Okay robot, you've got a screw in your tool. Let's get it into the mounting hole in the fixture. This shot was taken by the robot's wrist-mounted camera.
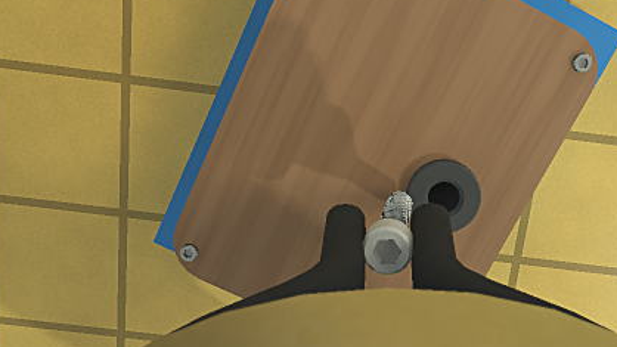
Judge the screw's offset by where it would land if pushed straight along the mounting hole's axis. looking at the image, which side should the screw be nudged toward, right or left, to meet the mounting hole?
right

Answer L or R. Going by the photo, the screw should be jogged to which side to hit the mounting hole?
R

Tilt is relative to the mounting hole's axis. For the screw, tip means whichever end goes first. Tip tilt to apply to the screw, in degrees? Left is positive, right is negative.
+5°

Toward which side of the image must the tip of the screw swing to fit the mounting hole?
Left

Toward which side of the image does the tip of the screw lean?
Right
